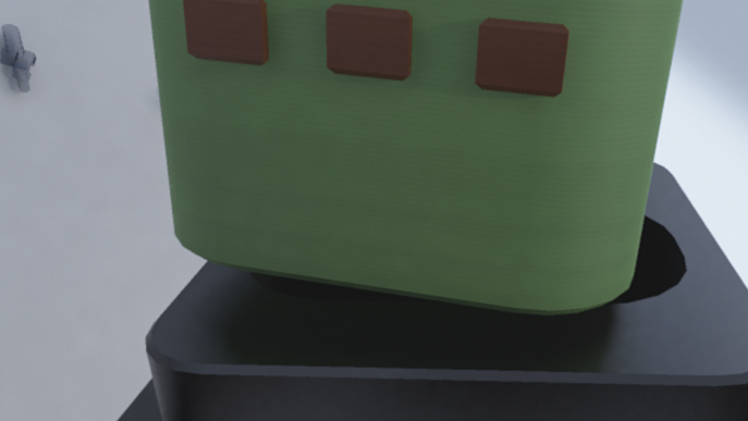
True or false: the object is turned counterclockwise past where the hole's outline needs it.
False
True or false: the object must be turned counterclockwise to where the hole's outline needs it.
True
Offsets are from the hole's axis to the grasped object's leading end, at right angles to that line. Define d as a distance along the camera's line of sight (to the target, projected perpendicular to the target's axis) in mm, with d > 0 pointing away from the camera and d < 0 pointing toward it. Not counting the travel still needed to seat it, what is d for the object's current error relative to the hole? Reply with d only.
-4.7
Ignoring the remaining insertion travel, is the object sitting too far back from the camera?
No.
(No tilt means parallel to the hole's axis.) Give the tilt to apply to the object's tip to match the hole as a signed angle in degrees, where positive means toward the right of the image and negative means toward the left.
+4°
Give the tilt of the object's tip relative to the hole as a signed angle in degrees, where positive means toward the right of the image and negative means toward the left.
-4°
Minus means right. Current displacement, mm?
5.0 mm
